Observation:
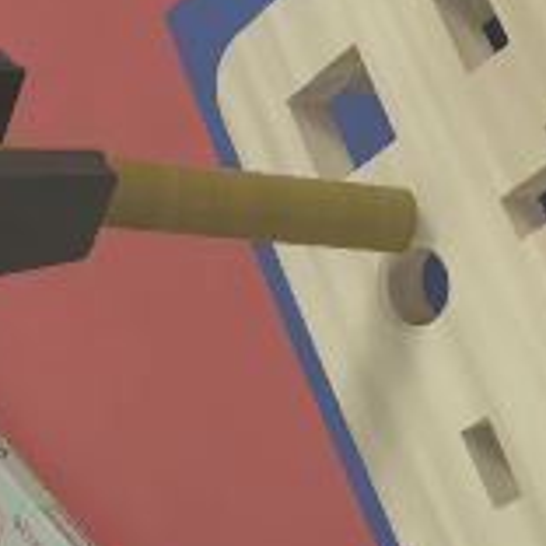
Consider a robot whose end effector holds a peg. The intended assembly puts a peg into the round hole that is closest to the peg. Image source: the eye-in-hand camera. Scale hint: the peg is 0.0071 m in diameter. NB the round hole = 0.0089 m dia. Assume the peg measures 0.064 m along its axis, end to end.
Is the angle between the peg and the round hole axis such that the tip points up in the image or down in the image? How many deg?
9° down
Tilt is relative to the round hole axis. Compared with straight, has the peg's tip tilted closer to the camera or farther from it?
Closer to the camera.
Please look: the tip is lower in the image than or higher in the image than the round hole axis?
higher
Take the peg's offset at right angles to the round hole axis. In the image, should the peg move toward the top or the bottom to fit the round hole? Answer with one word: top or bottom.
bottom
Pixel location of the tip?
(401, 220)
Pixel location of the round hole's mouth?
(412, 286)
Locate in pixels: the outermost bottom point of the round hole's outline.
(416, 326)
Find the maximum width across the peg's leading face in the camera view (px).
66
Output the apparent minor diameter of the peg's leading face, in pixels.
30
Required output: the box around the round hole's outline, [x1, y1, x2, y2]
[381, 245, 443, 326]
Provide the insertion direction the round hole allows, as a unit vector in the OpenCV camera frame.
[0.60, 0.00, 0.80]
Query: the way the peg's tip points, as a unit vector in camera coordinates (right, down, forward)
[0.85, 0.11, 0.51]
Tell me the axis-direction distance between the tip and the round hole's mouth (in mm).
2
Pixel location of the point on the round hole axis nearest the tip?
(403, 287)
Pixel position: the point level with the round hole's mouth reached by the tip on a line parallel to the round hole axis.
(411, 220)
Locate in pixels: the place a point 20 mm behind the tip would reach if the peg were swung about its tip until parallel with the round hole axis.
(269, 228)
